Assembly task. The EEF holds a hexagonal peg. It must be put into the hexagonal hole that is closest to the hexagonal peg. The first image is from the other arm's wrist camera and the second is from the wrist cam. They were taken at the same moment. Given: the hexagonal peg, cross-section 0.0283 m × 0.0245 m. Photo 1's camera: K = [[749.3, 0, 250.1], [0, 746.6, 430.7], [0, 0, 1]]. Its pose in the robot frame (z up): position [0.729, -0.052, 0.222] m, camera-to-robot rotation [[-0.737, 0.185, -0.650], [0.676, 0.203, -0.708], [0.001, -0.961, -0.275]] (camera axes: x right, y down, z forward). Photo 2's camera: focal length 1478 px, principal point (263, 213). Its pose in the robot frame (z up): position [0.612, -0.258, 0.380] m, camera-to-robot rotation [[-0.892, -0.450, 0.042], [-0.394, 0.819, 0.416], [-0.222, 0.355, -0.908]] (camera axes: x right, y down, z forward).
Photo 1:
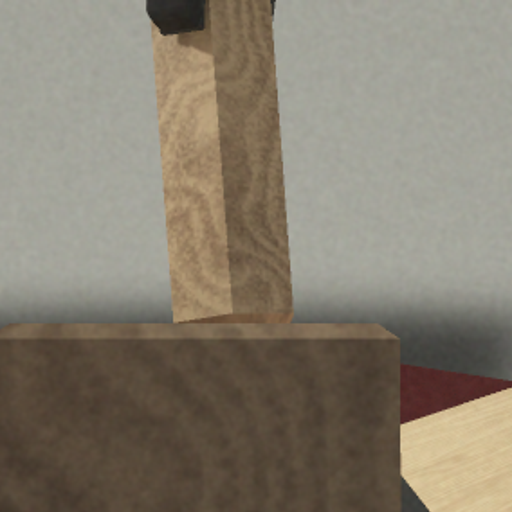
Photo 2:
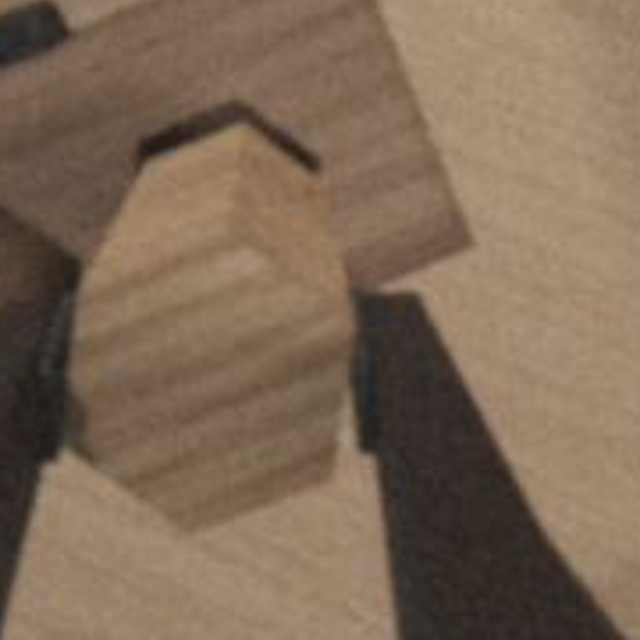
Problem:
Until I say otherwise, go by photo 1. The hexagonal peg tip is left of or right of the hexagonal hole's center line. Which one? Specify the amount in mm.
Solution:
right, 0.5 mm
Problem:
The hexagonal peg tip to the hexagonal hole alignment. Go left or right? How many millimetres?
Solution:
left, 0.5 mm
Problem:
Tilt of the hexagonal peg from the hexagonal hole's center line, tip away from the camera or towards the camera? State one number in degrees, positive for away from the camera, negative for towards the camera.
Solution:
2.7
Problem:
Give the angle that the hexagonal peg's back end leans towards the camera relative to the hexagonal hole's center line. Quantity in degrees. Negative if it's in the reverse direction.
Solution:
2.7
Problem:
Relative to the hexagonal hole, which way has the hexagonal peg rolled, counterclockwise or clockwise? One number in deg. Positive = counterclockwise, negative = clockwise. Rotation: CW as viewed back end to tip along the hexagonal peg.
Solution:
-0.6
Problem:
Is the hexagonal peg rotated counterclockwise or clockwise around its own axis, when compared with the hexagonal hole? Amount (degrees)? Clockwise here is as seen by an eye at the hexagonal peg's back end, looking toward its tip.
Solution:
clockwise, 0.6°
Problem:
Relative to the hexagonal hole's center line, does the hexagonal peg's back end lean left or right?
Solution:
left
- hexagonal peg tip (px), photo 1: (234, 322)
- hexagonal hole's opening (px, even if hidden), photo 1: (232, 380)
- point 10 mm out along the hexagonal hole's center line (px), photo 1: (232, 333)
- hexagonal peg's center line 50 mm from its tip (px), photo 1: (217, 88)
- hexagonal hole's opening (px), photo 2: (224, 201)
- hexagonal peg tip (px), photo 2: (230, 226)
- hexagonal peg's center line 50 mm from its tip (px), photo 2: (215, 326)
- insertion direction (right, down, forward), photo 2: [-0.07, -0.24, 0.97]
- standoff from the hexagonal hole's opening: 12.3 mm
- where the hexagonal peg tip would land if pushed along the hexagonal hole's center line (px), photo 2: (226, 204)
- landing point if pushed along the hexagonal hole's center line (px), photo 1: (234, 380)
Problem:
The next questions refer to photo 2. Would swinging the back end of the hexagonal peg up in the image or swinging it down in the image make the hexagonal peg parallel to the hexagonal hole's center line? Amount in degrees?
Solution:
down, 2.8°
